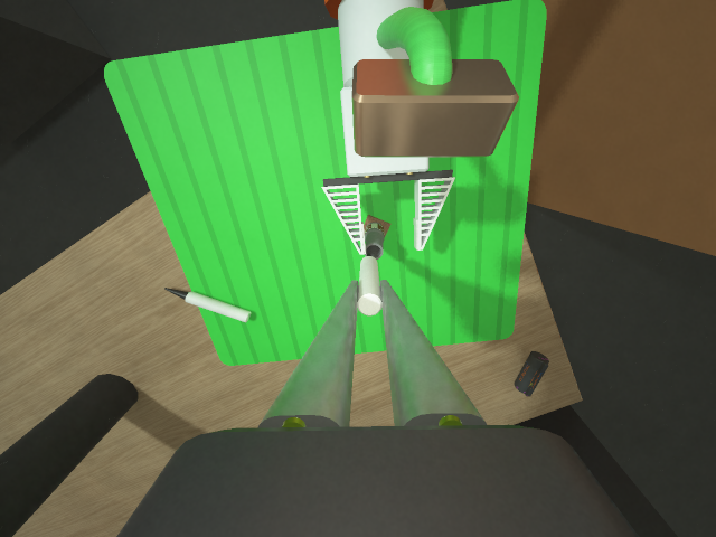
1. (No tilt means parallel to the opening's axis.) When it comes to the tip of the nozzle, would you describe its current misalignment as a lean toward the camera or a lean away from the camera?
Away
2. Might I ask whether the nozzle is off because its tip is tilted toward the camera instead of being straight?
No
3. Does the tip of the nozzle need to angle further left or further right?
Further right
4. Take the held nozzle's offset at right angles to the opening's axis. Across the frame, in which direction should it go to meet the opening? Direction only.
right
